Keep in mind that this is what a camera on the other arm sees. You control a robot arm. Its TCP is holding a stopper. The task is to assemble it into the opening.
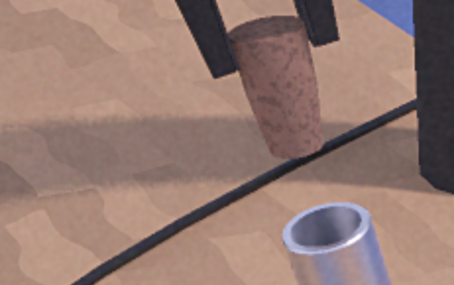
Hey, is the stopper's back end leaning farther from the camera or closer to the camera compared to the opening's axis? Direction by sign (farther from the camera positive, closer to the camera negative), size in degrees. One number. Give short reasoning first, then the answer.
If it were straight, the stopper would be seen about 63° from end-on
It's seen about 69° from end-on
Its back end leans 69 - 63 = 6° farther from the camera, so its tip points closer to the camera
=> 6

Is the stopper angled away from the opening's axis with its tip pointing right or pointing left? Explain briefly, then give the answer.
Tip at (297, 147)
20 mm back along its center line: (273, 56)
If it were straight, that would be at (268, 61)
The difference has a component of 6.6 px right
At about 4.91 px/mm, that's 6.6 / 4.91 = 1.3 mm
Its back end leans asin(1.3 / 20) = 4° that way, so its tip points left
=> left

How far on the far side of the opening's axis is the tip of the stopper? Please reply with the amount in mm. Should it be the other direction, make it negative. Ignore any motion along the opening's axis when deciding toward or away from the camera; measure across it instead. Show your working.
Tip at (297, 147), opening at (325, 226)
Gap along the axis ≈ 11.6 mm
Pushed straight in, it lands at (312, 194)
Its miss has a component of 34.4 px farther from the camera
Scale that way ≈ 2.32 px/mm
Offset = 34.4 / 2.32 = 14.8 mm
=> 14.8

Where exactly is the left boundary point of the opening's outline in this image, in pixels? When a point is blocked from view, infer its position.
(290, 236)

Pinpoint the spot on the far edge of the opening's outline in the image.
(319, 208)

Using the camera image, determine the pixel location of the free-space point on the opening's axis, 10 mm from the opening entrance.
(312, 185)
